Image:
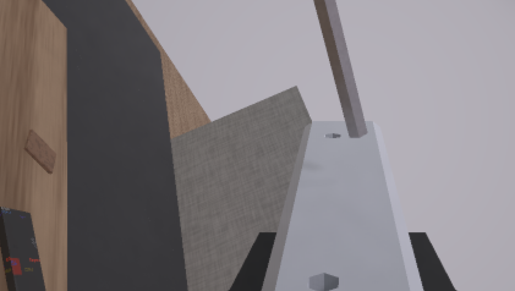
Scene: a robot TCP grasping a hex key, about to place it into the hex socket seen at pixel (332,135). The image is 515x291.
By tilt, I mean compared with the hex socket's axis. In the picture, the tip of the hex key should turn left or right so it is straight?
left

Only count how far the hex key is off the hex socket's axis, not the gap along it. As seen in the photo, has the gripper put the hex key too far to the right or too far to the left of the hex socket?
It has put it too far to the right.

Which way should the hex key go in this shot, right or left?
It should go left.

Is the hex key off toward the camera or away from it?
toward

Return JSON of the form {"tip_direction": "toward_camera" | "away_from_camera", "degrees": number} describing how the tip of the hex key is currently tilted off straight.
{"tip_direction": "away_from_camera", "degrees": 11.5}

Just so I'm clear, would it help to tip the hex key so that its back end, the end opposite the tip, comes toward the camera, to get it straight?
No
